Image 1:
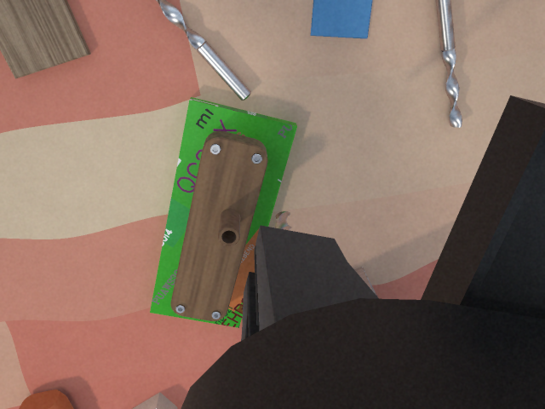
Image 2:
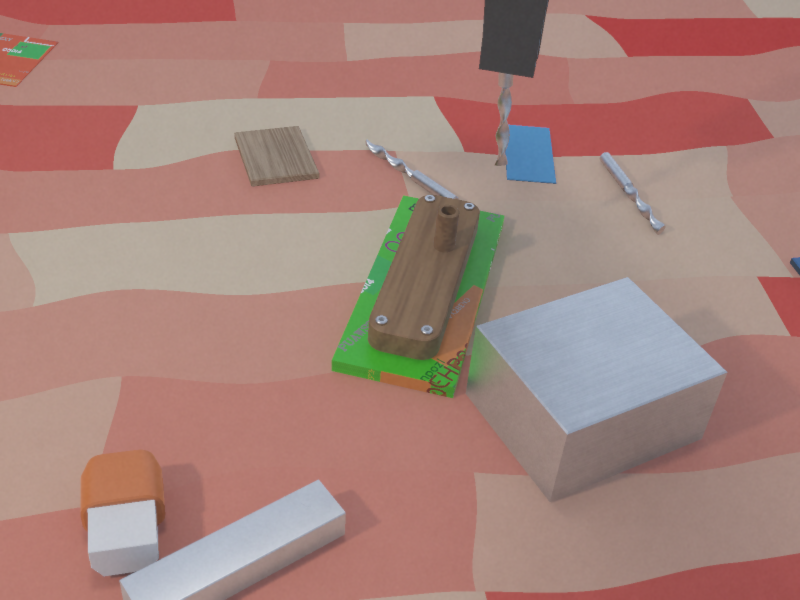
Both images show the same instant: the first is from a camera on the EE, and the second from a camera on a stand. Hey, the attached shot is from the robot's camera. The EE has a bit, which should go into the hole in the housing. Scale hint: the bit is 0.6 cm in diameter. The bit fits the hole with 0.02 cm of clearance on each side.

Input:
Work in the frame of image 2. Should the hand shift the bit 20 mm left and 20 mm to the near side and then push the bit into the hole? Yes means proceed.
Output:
No. Swing the bit's tail end 5° right and 6° to the near side, pivoting on its leading end. Then make that move, and slide it straight in.
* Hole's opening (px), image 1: [228, 237]
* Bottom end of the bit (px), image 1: [283, 214]
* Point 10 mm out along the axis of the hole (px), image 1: [228, 248]
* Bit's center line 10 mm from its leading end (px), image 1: [283, 223]
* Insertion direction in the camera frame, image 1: [-0.05, -0.42, 0.91]
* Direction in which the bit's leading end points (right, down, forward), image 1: [0.02, -0.32, 0.95]
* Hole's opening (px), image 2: [448, 210]
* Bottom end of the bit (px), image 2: [501, 164]
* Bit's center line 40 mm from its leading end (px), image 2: [505, 77]
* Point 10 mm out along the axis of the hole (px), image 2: [450, 191]
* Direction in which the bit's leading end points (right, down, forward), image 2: [0.00, 0.83, 0.56]
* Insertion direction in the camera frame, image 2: [-0.07, 0.76, 0.65]
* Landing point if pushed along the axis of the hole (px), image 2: [497, 190]
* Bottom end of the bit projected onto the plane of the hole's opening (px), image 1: [280, 200]

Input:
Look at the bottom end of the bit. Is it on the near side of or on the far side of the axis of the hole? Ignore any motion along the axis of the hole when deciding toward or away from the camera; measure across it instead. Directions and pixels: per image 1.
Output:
Near side

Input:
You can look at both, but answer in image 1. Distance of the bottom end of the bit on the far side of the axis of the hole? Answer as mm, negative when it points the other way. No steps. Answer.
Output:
-16
